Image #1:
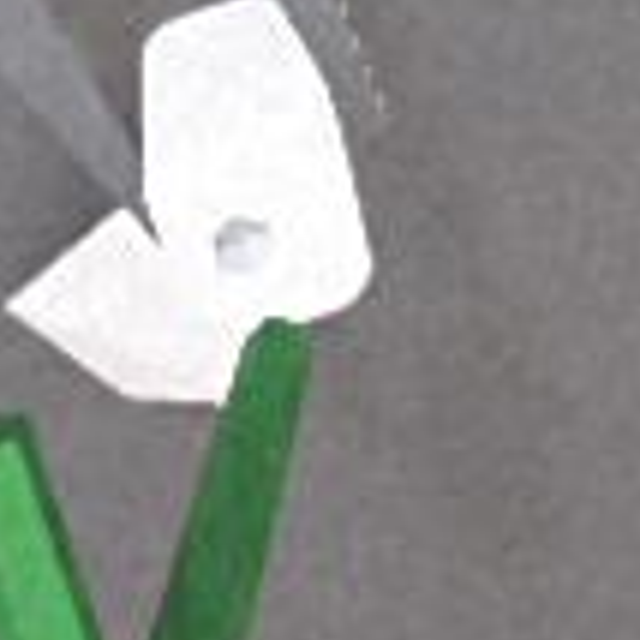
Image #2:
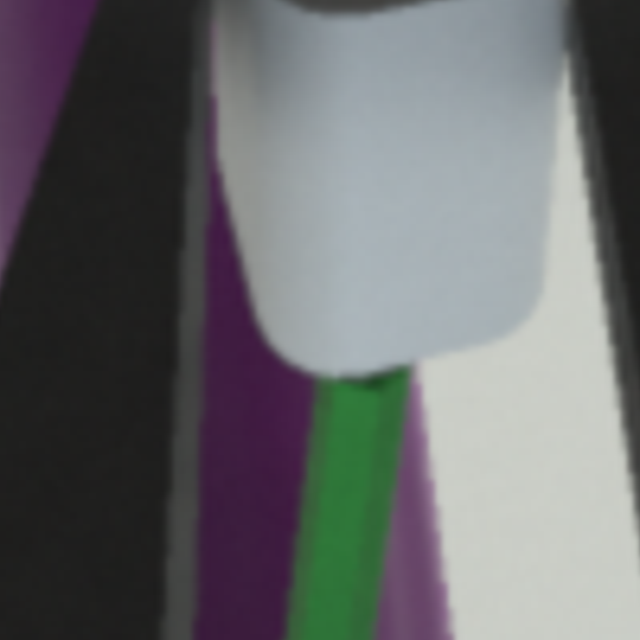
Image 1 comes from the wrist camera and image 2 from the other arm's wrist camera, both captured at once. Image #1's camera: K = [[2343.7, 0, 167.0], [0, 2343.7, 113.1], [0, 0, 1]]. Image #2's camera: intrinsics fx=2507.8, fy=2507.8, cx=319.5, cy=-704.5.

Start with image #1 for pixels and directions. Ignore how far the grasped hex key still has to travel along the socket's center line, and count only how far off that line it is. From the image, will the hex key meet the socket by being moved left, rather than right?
Yes
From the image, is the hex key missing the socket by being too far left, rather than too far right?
No
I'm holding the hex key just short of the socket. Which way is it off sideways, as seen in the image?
Right.
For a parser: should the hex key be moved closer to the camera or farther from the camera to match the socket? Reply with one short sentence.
It should be moved closer to the camera.
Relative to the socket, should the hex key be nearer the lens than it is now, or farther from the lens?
Nearer
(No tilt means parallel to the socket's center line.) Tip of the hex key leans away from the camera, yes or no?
Yes
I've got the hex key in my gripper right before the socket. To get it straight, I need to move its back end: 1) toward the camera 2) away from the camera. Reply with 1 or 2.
2
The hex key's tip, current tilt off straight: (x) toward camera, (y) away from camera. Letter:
y
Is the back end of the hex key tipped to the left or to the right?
left
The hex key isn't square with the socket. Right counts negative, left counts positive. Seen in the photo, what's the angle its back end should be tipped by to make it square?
-8.9°
